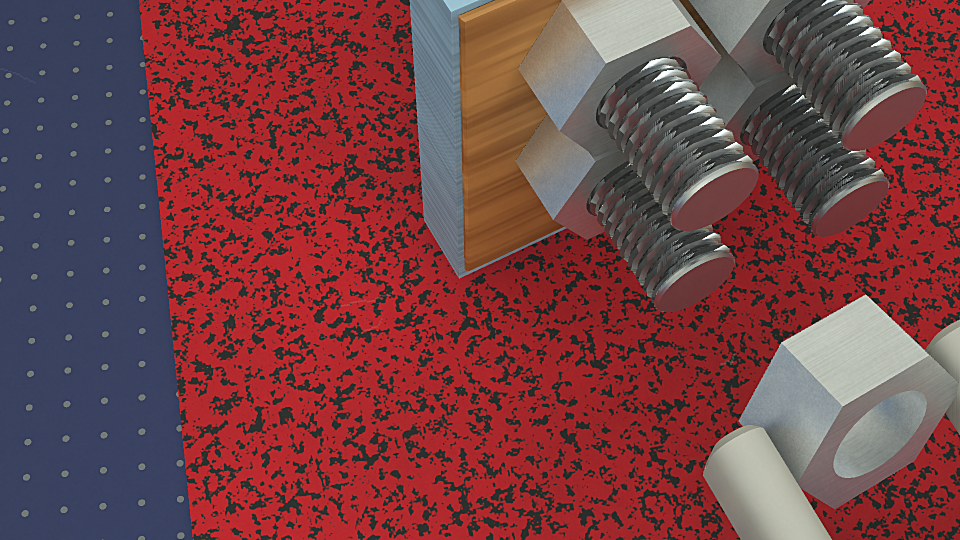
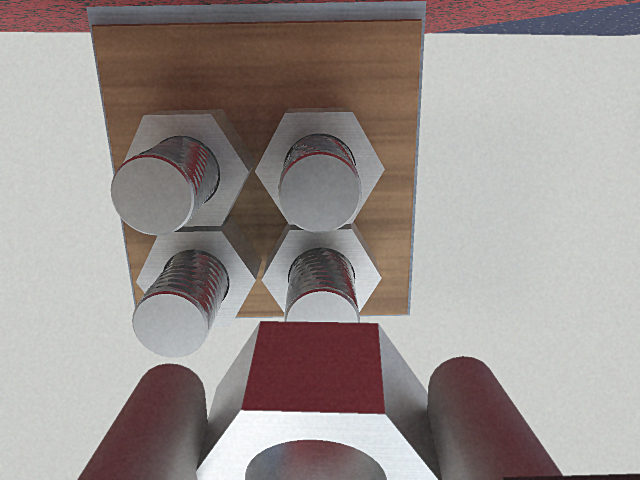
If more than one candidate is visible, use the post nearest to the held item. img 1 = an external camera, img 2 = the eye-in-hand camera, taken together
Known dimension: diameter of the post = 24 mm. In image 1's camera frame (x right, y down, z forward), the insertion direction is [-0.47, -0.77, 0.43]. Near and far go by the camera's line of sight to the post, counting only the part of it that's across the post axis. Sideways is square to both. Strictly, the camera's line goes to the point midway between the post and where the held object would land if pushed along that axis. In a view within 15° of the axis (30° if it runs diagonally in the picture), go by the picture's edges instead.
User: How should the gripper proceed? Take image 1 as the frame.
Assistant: Tilt the held item's rear end 8° left and 12° farther from the camera, pivoting on its leading end. Shift the held item 3 mm right and 9 mm closer to the camera. Then guide it straight on.
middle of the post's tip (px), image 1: (716, 200)
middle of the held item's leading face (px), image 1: (819, 372)
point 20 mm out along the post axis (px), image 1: (764, 268)
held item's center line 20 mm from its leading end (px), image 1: (879, 433)
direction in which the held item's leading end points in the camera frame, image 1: [-0.50, -0.61, 0.61]
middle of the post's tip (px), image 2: (322, 323)
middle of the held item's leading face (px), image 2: (321, 388)
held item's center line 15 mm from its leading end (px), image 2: (317, 454)
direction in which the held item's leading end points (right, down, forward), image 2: [0.05, -0.55, 0.84]
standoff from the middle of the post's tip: 44 mm
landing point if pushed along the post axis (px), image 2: (320, 296)
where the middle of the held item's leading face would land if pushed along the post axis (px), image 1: (713, 220)
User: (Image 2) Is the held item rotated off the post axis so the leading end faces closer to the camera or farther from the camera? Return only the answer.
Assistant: closer
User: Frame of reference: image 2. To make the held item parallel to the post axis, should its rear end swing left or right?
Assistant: right
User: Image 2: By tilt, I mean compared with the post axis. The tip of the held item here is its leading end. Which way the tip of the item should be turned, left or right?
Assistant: It should be turned to the left.
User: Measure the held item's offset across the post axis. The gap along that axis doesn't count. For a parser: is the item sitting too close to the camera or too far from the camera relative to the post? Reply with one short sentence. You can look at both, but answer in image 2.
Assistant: It is too close to the camera.
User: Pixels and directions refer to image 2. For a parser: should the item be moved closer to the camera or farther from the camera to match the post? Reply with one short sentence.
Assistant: It should be moved farther from the camera.
